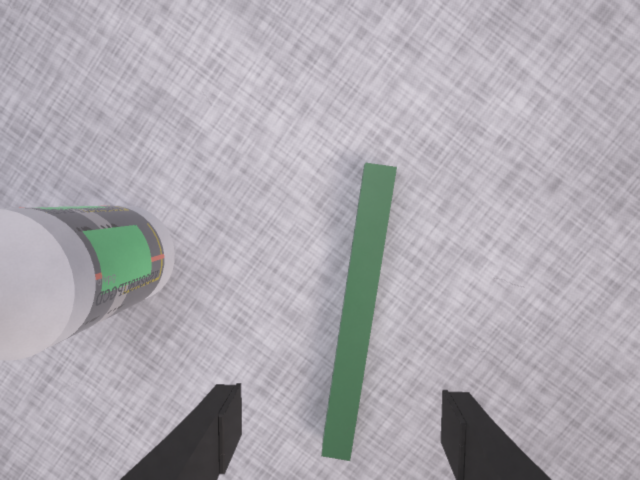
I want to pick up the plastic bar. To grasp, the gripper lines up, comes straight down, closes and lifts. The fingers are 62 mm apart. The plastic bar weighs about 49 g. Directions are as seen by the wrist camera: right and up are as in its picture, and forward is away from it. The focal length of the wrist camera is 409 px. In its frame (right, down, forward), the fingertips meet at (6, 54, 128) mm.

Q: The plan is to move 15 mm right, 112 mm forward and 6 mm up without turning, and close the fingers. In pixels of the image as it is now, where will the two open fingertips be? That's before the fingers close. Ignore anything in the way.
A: (304, 319) and (410, 321)

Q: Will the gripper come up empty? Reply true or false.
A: false

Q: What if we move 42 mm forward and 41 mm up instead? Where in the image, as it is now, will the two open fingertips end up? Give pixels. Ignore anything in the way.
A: (261, 270) and (410, 272)

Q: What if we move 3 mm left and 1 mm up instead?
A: (233, 405) and (431, 411)

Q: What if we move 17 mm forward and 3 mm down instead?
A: (251, 396) and (426, 402)

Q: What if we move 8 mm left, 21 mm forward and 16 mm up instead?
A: (230, 342) and (401, 346)
